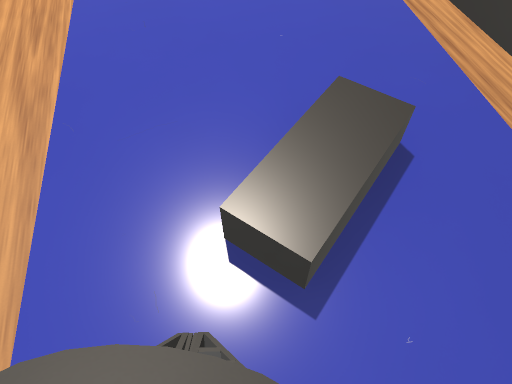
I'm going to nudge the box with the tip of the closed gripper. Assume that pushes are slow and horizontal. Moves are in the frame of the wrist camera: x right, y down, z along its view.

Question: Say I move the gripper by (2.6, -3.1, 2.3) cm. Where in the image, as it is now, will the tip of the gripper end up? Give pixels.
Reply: (270, 240)

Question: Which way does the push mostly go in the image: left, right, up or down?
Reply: up

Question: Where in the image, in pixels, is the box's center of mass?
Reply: (323, 169)

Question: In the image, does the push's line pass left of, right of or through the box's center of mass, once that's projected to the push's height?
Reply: Through it

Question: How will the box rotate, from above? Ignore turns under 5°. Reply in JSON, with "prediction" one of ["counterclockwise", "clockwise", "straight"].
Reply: {"prediction": "straight"}

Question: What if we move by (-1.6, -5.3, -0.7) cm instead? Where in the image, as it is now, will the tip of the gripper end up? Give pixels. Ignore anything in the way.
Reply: (139, 184)

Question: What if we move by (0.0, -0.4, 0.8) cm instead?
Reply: (196, 324)

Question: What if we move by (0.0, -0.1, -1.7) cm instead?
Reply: (184, 362)

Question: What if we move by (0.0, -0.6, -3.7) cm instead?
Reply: (168, 380)

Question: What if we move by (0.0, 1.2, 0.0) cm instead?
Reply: (194, 378)
